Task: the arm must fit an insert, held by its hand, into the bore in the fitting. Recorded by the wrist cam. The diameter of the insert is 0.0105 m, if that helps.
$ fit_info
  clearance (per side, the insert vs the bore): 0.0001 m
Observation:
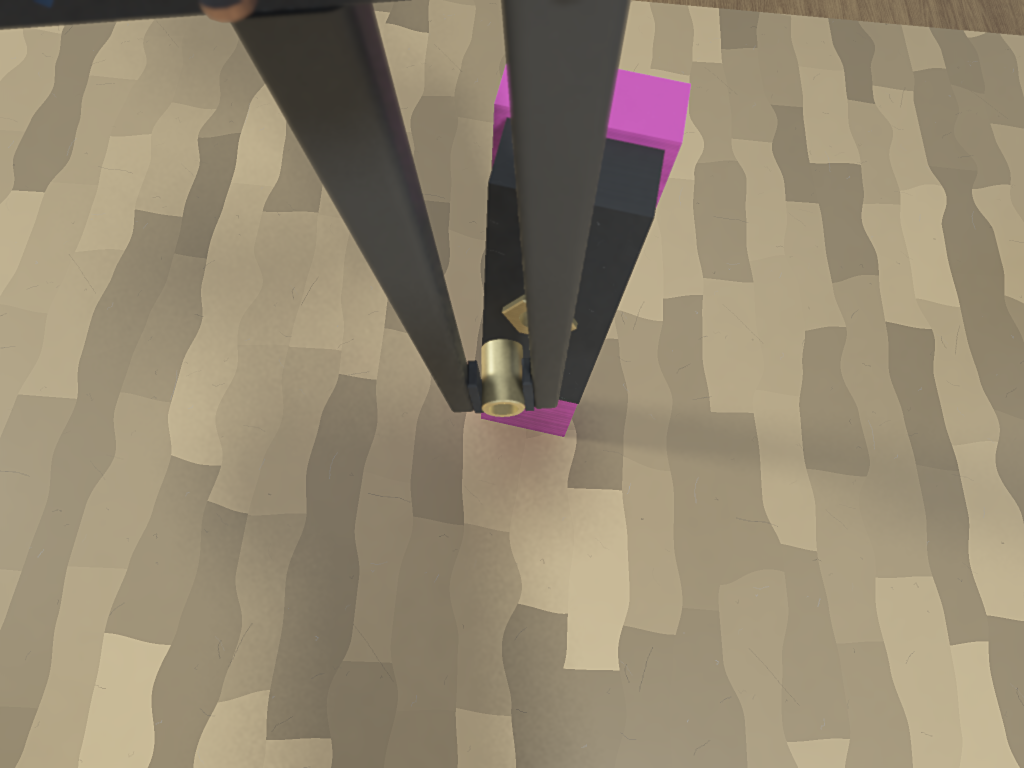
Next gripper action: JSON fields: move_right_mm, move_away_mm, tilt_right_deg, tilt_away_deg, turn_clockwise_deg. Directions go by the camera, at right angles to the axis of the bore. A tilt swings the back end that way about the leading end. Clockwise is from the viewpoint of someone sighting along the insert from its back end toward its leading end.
{"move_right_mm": 7.6, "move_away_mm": 1.7, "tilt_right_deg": -13, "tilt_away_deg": 2, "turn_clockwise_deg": 0}

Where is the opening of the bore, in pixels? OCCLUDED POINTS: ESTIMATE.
(538, 321)

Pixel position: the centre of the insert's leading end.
(502, 349)

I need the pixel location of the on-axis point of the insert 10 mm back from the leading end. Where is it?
(502, 385)

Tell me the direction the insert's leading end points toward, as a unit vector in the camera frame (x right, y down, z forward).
[-0.03, -0.91, 0.41]

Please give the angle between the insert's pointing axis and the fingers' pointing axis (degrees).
91

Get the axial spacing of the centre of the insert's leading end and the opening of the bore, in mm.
11

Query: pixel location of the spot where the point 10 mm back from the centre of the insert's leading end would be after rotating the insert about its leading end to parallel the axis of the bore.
(493, 384)

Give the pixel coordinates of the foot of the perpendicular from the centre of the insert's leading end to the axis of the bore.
(530, 358)

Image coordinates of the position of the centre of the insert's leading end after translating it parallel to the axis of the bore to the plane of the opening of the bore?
(511, 311)
